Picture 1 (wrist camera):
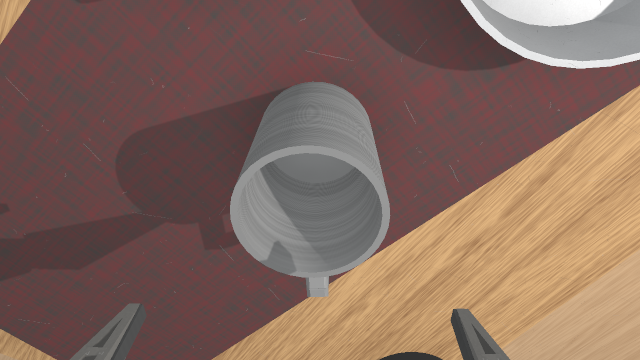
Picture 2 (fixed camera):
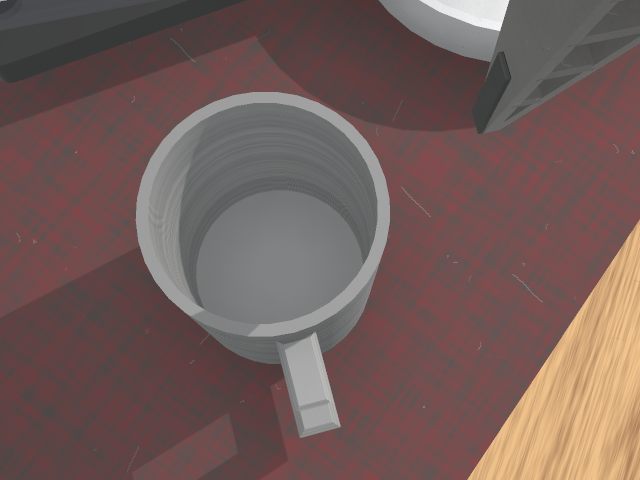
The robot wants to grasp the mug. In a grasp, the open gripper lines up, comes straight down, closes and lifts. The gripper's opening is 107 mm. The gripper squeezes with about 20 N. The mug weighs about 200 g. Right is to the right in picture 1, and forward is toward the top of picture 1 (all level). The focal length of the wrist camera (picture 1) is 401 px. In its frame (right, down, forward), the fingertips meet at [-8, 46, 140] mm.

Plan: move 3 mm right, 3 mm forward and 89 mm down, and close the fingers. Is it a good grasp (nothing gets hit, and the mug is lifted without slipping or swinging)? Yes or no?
Yes

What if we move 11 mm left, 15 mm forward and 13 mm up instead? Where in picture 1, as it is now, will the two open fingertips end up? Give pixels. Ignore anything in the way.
[81, 307] and [434, 313]

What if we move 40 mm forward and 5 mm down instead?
[124, 205] and [468, 209]

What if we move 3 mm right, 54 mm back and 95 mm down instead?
[230, 253] and [402, 255]

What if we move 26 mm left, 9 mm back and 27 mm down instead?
[114, 275] and [368, 278]

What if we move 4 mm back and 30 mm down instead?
[175, 262] and [431, 265]

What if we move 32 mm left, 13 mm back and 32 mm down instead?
[107, 273] and [352, 277]

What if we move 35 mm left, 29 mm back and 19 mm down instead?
[97, 322] and [346, 326]

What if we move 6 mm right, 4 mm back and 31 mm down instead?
[190, 260] and [444, 263]
